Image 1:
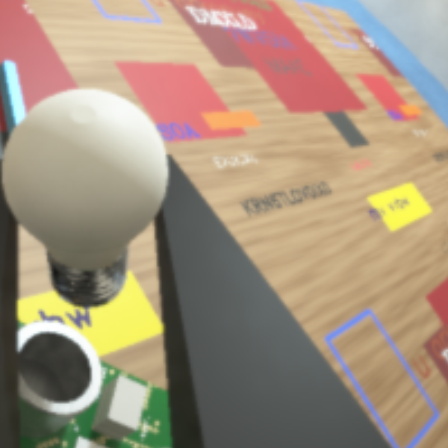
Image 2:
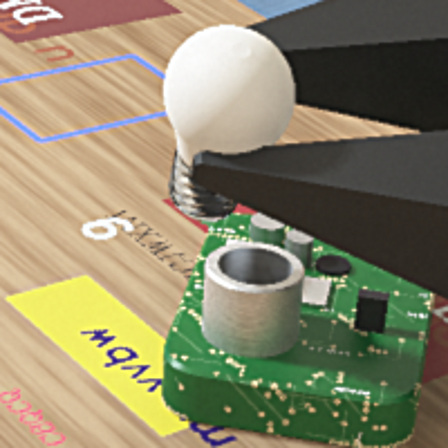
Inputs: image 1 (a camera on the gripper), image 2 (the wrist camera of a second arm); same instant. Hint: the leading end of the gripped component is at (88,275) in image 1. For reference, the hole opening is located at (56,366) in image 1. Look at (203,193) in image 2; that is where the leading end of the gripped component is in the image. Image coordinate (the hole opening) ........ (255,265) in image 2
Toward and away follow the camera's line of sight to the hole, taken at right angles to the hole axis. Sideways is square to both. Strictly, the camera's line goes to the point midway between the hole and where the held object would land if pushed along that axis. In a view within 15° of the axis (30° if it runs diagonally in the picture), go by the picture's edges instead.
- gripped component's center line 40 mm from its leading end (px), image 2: (241,50)
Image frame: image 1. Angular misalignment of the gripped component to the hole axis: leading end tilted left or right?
right
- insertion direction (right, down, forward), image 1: [-0.48, 0.64, 0.60]
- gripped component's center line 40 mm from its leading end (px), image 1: (83,114)
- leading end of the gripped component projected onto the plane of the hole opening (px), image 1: (54,315)
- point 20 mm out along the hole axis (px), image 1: (102,319)
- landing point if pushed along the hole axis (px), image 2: (199,266)
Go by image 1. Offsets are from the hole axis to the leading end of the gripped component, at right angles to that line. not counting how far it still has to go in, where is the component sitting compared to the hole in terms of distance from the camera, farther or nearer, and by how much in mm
farther, 8.8 mm
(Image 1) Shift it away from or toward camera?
Toward
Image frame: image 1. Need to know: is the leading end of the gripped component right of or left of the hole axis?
left
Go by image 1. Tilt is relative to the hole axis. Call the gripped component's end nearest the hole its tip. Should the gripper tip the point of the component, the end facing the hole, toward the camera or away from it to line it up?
Toward the camera
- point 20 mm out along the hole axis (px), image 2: (262,173)
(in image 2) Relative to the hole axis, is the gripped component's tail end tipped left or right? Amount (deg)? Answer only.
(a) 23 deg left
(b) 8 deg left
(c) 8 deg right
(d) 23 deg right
c
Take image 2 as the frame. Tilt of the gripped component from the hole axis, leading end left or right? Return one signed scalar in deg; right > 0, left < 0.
-8
